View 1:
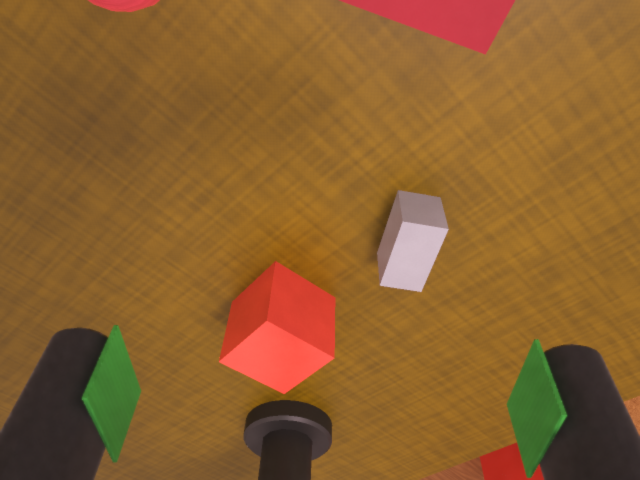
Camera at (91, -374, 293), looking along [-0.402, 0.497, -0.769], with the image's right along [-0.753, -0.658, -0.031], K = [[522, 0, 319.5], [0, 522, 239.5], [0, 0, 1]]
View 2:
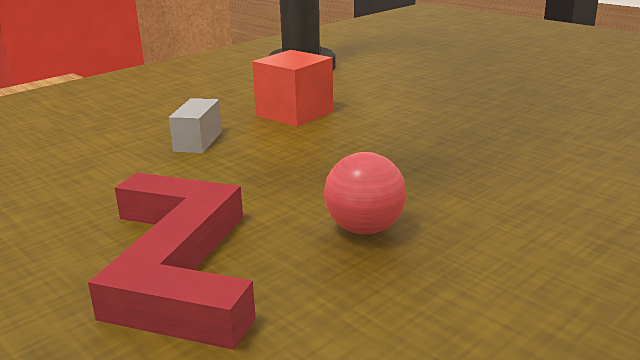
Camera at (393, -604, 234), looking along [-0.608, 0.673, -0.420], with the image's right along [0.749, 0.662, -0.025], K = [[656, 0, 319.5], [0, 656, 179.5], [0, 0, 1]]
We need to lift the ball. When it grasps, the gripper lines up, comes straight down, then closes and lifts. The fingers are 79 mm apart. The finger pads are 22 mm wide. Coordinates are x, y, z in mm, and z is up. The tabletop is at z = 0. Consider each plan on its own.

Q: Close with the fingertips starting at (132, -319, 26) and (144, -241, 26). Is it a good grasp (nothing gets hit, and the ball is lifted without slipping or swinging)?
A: Yes.

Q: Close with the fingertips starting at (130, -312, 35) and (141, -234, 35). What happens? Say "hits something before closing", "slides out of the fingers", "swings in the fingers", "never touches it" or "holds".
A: holds

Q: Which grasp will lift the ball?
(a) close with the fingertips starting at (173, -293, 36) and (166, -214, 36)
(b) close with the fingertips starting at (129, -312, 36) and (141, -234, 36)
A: (b)

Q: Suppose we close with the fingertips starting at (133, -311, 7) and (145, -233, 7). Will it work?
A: Yes

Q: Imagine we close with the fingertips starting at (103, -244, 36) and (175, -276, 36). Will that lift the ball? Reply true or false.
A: true

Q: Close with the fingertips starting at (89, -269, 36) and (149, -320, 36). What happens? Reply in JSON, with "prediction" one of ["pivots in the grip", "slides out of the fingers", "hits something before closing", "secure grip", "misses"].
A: {"prediction": "slides out of the fingers"}

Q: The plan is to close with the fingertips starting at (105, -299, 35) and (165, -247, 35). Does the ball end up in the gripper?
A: Yes.
